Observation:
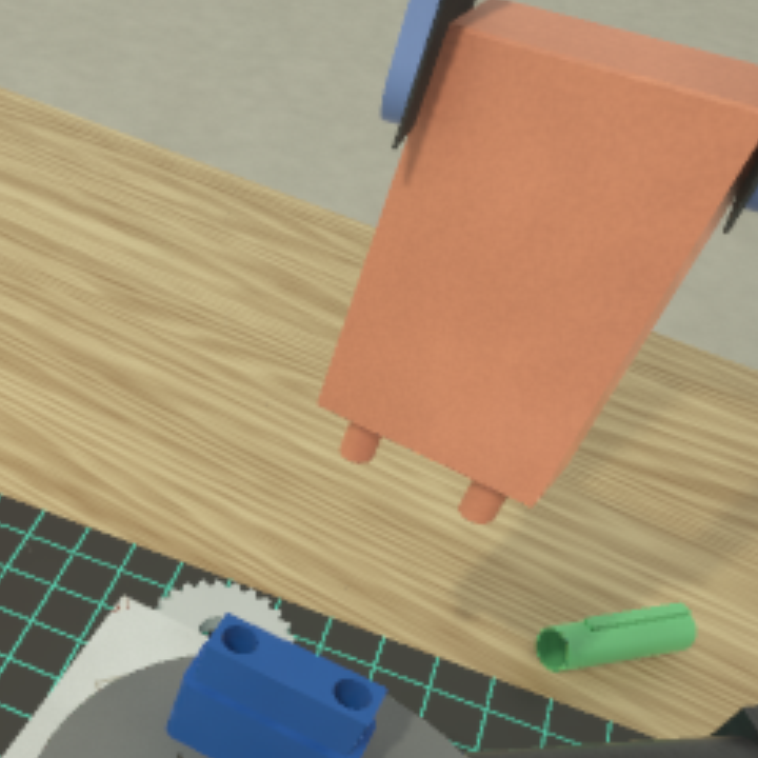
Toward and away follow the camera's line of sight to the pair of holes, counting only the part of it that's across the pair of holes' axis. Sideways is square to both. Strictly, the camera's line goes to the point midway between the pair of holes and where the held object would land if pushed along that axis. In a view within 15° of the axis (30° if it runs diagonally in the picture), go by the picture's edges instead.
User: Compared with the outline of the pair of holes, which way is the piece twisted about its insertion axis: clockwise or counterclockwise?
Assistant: It's twisted clockwise.

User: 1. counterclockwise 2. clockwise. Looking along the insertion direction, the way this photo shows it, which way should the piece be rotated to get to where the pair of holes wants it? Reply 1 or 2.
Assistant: 1

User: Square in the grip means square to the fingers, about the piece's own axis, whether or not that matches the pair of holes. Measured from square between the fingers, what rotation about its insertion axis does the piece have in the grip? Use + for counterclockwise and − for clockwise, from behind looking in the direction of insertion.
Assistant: -9.4°

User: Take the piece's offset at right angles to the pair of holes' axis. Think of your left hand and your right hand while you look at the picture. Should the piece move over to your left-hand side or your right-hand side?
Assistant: It should move over to the left-hand side.

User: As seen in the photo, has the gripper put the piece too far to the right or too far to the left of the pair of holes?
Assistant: It has put it too far to the right.

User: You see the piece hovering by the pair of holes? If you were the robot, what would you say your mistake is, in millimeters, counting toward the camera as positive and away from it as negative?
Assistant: -23.4 mm

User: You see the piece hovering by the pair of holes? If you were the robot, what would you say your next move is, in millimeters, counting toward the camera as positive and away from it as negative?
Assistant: +23.4 mm

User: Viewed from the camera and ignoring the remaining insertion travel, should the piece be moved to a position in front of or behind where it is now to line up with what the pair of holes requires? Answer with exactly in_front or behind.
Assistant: in_front

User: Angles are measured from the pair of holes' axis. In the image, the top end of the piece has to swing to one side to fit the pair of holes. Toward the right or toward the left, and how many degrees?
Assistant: Toward the right, 2.0°
